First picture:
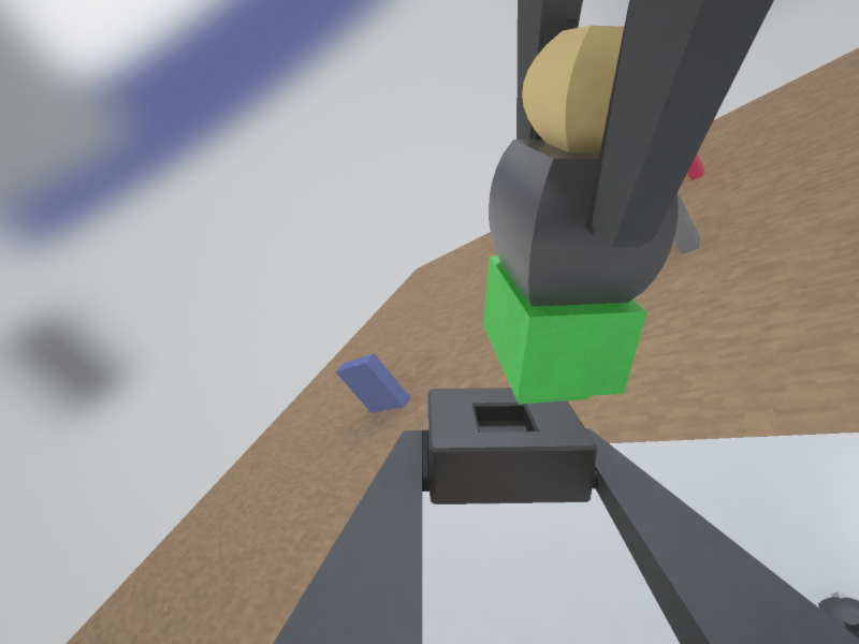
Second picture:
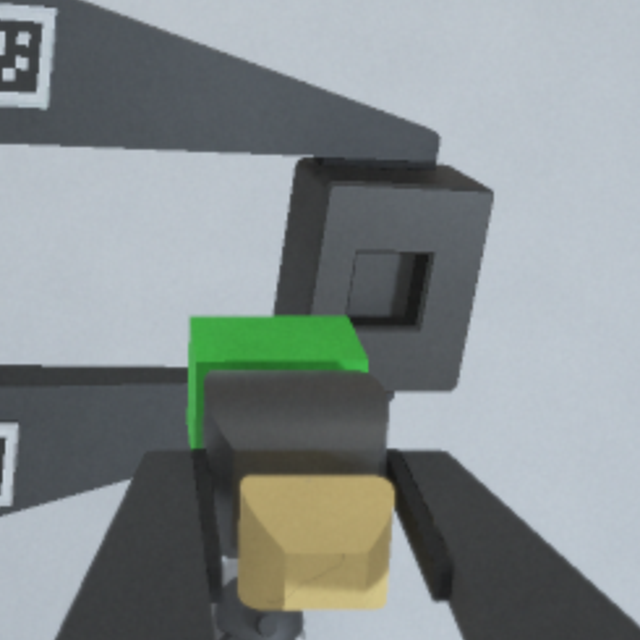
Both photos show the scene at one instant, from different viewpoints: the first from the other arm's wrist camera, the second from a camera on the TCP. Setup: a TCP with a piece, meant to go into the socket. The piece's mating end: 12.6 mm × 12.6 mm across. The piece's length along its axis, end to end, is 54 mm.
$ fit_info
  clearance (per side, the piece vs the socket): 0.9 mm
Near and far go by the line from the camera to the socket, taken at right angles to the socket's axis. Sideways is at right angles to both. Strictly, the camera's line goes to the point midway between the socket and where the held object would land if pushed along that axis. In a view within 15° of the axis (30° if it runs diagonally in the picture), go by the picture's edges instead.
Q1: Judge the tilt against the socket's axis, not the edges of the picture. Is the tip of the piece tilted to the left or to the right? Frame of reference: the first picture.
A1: The tip is tilted to the left.
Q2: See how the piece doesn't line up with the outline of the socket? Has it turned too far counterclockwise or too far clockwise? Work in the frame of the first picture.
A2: counterclockwise
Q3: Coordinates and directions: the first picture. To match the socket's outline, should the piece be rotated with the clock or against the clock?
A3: with
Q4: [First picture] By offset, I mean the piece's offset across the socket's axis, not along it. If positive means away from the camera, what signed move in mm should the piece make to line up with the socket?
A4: +33 mm
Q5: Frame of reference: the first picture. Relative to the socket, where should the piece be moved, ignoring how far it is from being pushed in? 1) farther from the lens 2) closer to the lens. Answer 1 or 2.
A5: 1
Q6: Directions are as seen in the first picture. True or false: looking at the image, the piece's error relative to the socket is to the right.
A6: True
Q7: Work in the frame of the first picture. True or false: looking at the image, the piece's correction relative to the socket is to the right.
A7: False
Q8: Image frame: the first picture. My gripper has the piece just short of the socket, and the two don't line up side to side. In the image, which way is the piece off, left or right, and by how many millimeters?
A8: Right, 8 mm
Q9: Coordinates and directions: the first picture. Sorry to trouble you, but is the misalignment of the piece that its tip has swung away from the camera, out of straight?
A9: Yes
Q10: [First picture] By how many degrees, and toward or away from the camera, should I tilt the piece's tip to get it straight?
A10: 11 degrees, toward the camera.
